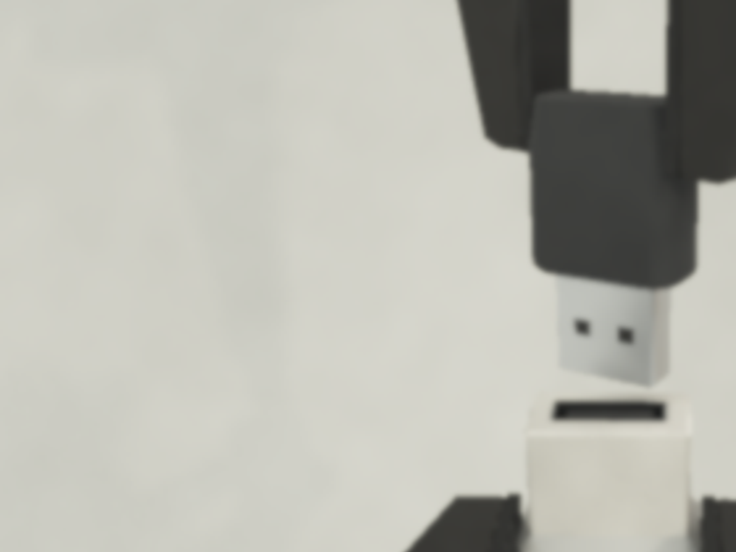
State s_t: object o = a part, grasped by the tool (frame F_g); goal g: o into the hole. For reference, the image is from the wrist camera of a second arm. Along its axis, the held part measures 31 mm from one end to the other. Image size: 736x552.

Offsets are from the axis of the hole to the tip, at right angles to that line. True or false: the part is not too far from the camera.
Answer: False
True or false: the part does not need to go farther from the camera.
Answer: True
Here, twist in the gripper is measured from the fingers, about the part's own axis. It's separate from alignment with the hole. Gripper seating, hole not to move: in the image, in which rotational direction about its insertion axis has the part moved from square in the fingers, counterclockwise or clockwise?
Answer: Counterclockwise
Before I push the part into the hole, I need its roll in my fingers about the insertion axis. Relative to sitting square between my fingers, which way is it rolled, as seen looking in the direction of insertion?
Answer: Counterclockwise
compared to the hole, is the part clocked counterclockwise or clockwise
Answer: clockwise
